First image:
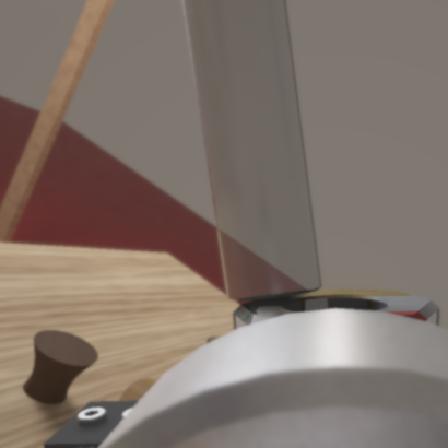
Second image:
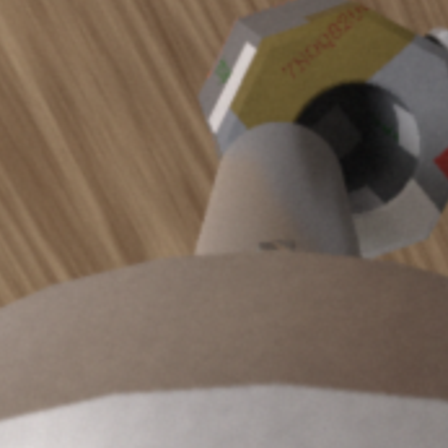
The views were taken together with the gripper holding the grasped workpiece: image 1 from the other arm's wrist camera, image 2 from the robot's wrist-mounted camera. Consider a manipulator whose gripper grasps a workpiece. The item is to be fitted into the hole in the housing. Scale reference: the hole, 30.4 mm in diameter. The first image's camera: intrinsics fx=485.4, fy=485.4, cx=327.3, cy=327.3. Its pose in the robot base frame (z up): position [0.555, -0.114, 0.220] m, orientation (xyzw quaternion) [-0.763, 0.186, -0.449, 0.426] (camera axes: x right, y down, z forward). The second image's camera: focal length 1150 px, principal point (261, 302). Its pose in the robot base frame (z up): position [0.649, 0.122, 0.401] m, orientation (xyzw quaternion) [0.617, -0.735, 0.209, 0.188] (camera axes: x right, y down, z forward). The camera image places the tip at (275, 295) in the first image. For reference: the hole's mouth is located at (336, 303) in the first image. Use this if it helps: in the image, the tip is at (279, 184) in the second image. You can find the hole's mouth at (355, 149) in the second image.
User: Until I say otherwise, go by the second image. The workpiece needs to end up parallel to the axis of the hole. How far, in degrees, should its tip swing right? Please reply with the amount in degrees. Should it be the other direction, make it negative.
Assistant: -8

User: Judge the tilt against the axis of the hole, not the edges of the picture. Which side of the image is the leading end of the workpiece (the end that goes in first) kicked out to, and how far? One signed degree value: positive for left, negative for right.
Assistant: -8°

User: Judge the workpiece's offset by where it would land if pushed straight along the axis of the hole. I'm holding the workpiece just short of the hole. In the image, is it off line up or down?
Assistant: down
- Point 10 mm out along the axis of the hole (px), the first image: (335, 269)
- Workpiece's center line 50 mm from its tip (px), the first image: (251, 123)
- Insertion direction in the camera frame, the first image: [0.03, 0.97, 0.23]
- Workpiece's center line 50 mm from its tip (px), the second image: (278, 240)
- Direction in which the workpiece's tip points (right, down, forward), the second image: [0.02, -0.30, 0.95]
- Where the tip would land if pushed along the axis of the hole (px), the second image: (278, 183)
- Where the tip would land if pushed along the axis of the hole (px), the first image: (276, 301)

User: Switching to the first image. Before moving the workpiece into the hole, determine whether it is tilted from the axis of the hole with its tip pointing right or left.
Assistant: Right
